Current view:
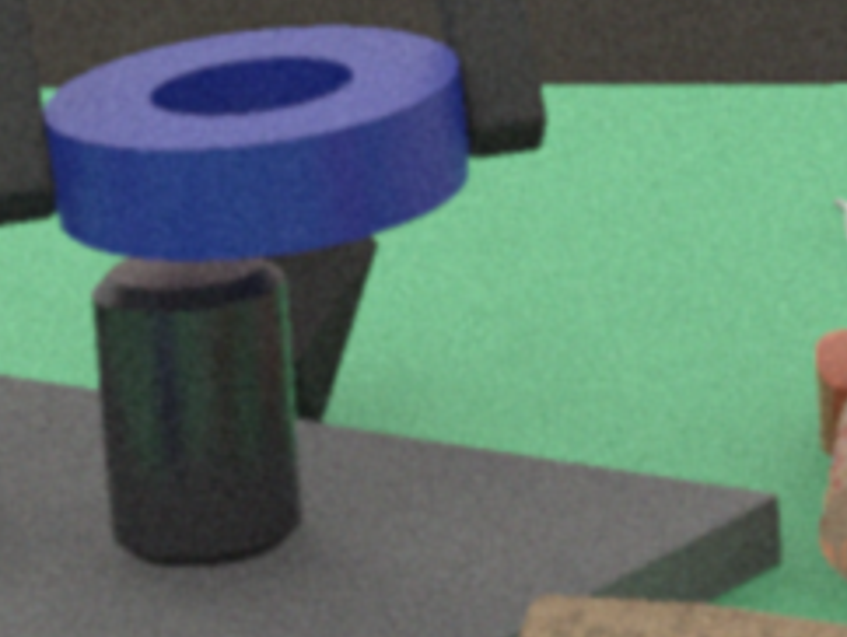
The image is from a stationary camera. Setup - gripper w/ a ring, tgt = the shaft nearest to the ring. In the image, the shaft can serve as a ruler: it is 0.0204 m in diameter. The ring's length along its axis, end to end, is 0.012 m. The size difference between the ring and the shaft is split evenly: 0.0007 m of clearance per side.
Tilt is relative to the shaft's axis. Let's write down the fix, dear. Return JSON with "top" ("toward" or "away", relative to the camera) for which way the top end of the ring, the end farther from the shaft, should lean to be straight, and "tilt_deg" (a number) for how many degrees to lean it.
{"top": "away", "tilt_deg": 2}

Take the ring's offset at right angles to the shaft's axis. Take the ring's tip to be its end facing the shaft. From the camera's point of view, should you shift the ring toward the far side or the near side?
The near side

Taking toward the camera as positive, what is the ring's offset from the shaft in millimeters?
-2 mm

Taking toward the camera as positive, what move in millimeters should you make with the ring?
2 mm

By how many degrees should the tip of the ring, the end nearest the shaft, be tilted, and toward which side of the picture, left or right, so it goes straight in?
2° to the left

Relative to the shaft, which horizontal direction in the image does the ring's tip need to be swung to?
Left

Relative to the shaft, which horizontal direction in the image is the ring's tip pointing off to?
Right

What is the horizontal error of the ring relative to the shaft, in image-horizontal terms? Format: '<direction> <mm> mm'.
right 9 mm

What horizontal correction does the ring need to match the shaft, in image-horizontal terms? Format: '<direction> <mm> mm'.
left 9 mm
